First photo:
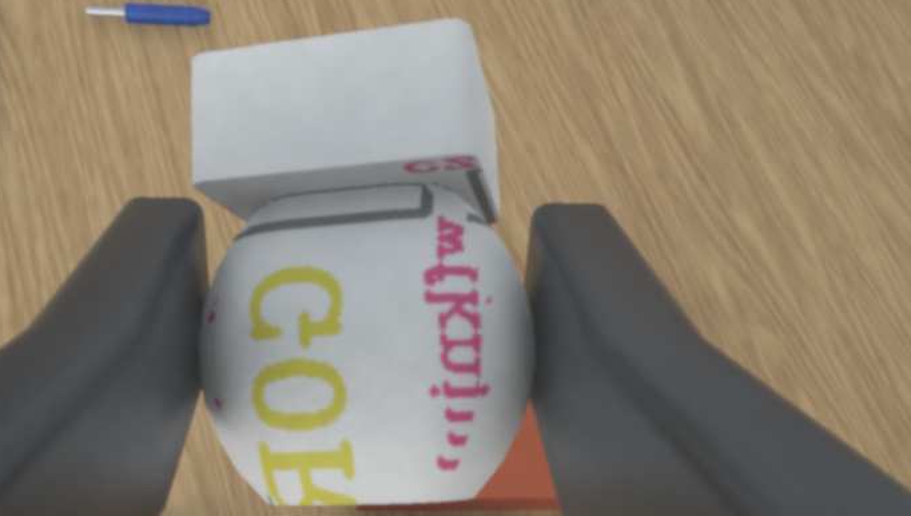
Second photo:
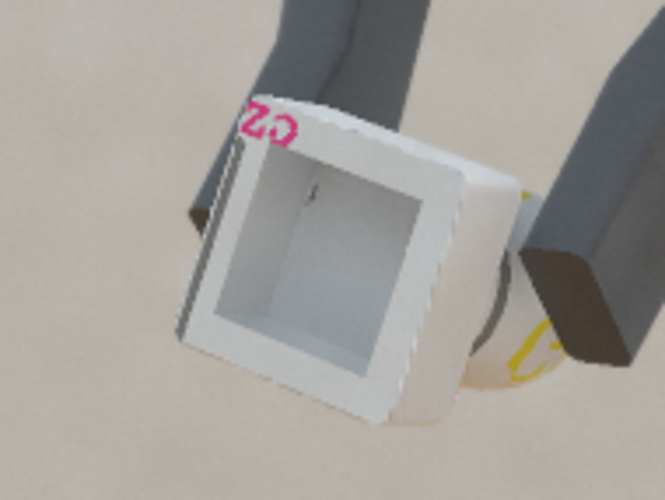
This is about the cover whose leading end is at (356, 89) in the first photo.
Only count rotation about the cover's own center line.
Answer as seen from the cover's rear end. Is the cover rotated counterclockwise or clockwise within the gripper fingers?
Counterclockwise
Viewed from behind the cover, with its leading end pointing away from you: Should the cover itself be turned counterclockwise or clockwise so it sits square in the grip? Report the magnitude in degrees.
Clockwise, 13°
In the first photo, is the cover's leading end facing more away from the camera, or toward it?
Away
